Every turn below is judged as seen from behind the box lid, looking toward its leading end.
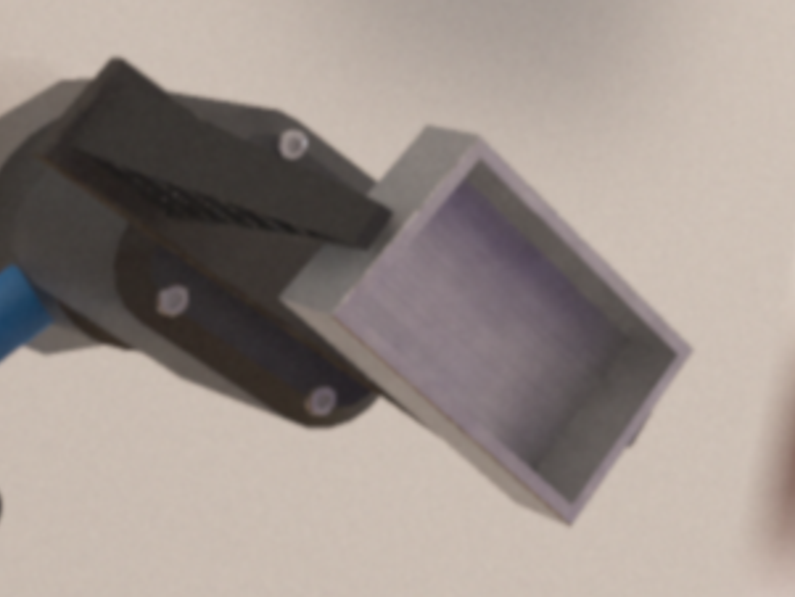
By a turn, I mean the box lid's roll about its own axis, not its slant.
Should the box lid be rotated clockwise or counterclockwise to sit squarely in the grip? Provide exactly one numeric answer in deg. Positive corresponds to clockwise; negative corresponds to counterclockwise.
5
